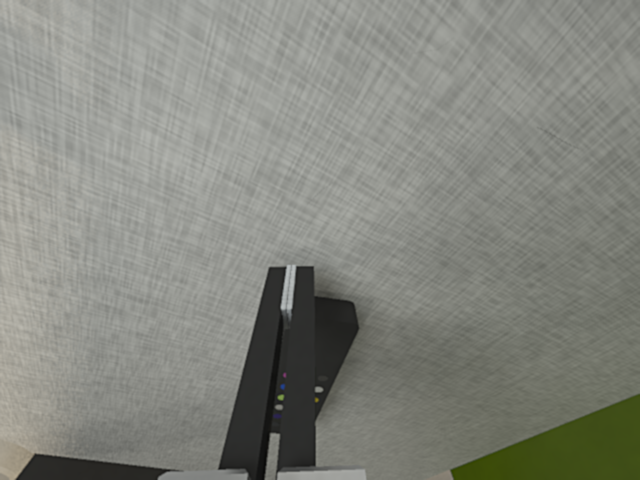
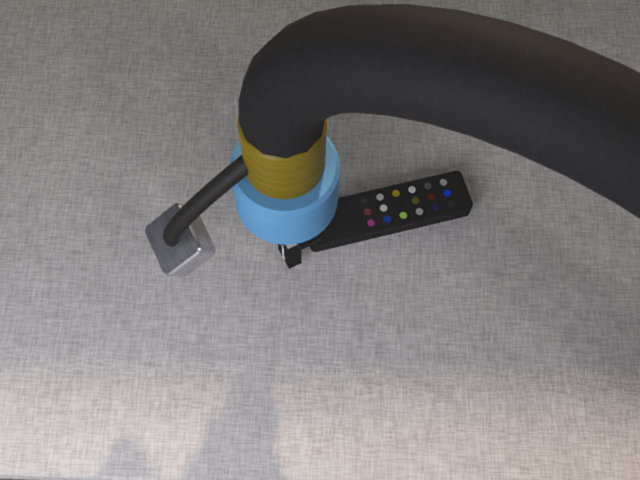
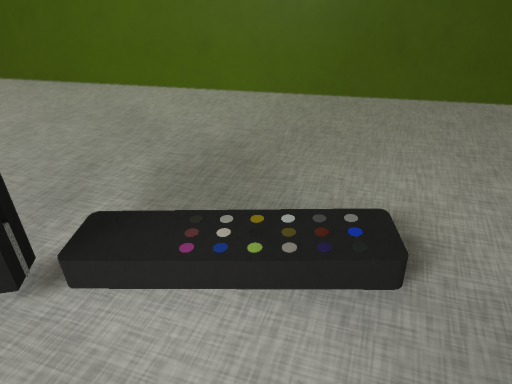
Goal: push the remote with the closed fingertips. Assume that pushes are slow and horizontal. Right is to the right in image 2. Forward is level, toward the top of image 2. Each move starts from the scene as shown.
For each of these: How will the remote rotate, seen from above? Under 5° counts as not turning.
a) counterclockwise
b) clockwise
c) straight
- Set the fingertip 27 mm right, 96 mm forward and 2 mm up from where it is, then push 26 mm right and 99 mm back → a
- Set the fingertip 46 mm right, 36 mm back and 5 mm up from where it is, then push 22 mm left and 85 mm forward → b
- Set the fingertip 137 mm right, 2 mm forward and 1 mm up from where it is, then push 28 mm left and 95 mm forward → a
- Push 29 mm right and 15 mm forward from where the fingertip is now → c
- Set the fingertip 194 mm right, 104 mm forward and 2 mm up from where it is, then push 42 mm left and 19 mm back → c
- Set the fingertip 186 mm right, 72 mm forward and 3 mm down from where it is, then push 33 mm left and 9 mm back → c
